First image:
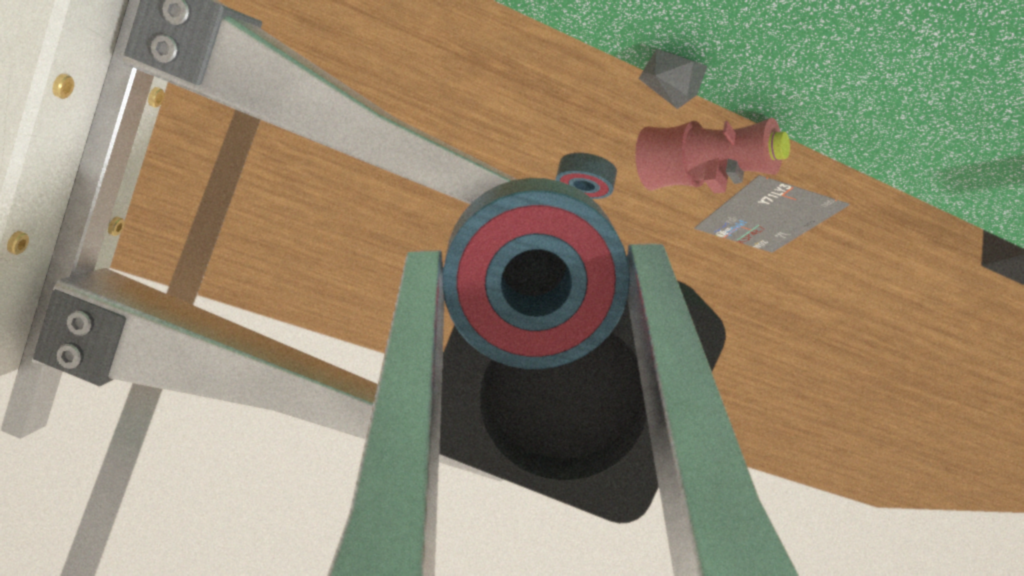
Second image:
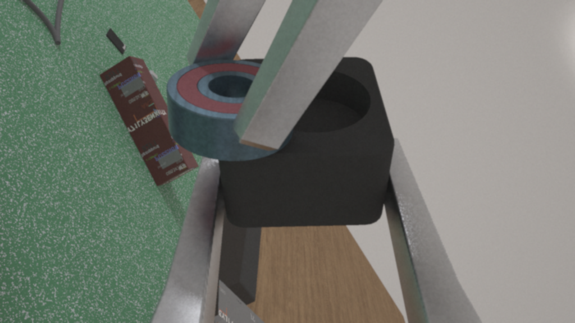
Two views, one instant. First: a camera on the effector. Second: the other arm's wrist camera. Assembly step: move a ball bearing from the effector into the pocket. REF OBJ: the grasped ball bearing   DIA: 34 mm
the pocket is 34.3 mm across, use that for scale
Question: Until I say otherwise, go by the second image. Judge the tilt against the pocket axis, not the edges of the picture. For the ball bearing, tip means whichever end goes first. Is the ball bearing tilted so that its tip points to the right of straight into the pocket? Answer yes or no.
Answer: no
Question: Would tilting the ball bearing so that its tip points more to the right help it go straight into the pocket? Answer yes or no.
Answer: yes
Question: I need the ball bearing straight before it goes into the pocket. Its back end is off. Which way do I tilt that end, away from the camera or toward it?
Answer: Toward the camera.
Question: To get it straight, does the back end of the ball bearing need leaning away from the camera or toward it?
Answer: Toward the camera
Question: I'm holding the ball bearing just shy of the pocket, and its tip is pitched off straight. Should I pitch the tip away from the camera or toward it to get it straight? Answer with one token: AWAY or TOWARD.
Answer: AWAY
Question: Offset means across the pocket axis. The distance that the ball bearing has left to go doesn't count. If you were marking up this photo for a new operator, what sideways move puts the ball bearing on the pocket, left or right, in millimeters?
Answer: Right, 24.2 mm
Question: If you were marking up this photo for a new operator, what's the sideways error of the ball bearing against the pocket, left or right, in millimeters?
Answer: Left, 24.2 mm
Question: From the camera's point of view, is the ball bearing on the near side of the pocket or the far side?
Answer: The near side.
